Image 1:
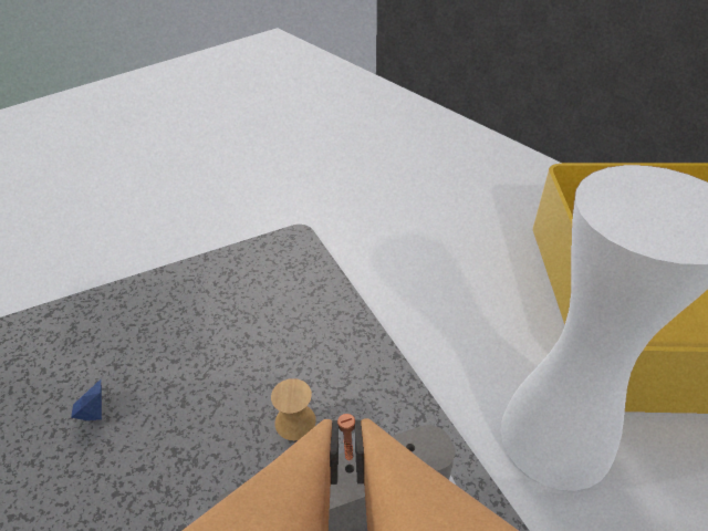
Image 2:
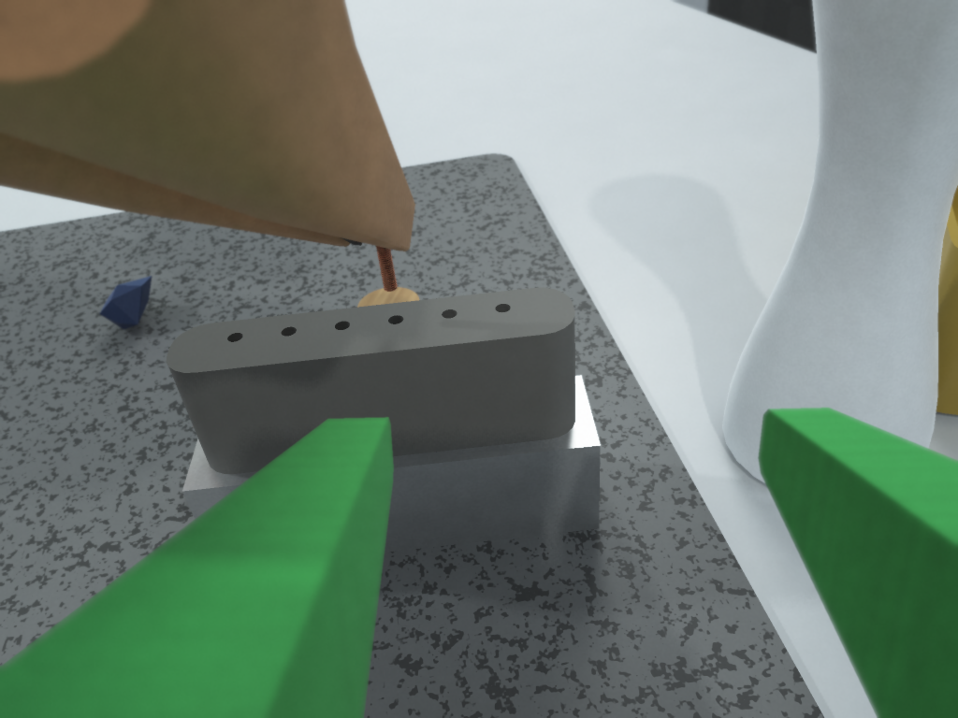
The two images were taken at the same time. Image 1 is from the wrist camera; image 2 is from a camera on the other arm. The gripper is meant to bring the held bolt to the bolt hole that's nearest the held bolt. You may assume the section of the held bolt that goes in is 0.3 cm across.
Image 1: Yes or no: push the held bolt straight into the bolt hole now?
No. Swing the held bolt's top 2 degrees to the near side, pivoting on its tip. Then push it straight in.
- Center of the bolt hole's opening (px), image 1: (349, 468)
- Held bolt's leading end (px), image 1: (349, 456)
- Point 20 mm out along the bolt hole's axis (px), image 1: (348, 440)
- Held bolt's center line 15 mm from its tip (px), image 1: (347, 433)
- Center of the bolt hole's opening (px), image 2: (395, 319)
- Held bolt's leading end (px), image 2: (390, 288)
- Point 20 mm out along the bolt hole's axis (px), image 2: (381, 242)
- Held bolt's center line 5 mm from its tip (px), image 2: (387, 268)
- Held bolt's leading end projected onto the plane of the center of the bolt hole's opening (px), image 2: (396, 319)
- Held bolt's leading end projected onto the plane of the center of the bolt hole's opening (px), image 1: (349, 468)
